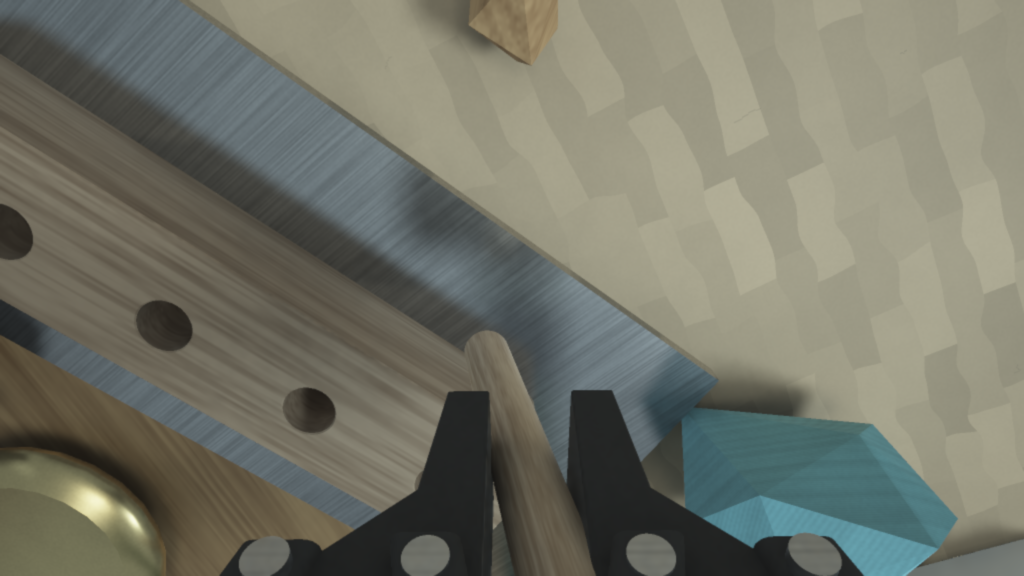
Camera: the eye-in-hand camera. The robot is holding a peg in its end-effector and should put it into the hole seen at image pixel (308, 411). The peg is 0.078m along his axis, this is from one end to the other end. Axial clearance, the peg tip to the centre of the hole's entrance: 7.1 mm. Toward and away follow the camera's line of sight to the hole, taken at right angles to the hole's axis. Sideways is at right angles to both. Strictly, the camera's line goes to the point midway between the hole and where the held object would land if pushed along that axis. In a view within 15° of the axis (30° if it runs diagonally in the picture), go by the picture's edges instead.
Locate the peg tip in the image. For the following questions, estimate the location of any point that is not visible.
(486, 351)

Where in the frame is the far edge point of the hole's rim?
(302, 432)

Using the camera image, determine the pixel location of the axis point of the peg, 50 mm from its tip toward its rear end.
(533, 497)

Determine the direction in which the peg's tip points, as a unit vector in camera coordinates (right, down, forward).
[-0.15, -0.28, 0.95]

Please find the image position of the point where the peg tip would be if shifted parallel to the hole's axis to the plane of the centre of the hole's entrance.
(487, 336)

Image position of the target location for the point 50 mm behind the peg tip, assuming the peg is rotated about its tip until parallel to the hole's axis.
(470, 527)

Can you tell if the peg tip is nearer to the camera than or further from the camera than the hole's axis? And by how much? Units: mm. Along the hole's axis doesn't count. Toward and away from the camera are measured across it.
Nearer, 32 mm

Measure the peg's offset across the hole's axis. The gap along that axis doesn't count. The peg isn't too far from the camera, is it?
No, it isn't.

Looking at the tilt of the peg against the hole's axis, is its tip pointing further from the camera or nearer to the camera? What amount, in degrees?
Further, 8 degrees

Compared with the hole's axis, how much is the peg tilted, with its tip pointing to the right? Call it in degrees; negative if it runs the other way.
-7

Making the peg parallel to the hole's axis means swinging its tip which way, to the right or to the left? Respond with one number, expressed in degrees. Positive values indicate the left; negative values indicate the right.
-7
